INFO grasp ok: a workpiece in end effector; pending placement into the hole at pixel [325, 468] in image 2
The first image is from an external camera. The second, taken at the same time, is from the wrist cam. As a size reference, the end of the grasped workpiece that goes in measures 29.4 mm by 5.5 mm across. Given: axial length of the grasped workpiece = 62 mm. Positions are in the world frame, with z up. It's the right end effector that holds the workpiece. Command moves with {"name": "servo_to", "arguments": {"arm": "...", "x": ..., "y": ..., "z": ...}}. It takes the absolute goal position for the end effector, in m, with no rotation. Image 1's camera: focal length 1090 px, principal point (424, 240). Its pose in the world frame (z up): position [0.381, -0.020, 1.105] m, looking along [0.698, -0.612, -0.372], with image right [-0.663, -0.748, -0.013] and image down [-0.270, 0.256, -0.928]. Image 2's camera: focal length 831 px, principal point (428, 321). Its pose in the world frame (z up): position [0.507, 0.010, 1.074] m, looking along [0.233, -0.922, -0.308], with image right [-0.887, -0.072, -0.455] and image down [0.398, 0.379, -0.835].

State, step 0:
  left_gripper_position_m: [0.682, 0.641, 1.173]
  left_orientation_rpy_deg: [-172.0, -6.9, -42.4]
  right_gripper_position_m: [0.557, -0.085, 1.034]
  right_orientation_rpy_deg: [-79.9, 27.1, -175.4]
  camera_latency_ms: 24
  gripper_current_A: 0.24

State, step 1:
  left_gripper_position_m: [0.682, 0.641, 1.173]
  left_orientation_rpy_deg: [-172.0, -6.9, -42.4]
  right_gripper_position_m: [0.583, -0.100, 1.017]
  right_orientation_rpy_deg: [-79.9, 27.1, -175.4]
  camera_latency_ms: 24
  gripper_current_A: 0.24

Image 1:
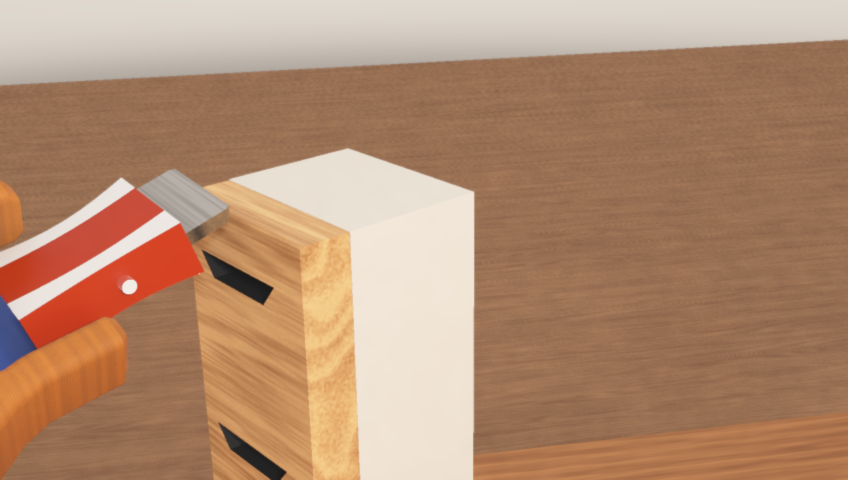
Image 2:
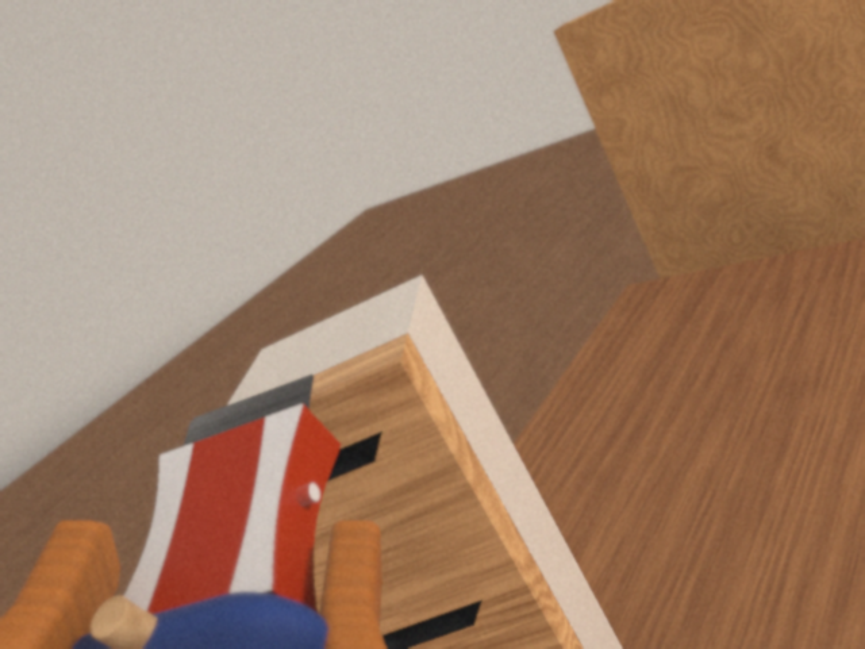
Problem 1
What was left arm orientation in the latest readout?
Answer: [-172.0, -6.9, -42.4]
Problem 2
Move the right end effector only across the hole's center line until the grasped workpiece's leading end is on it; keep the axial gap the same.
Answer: {"name": "servo_to", "arguments": {"arm": "right", "x": 0.581, "y": -0.100, "z": 0.997}}
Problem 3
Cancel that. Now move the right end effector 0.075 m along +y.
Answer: {"name": "servo_to", "arguments": {"arm": "right", "x": 0.583, "y": -0.025, "z": 1.017}}
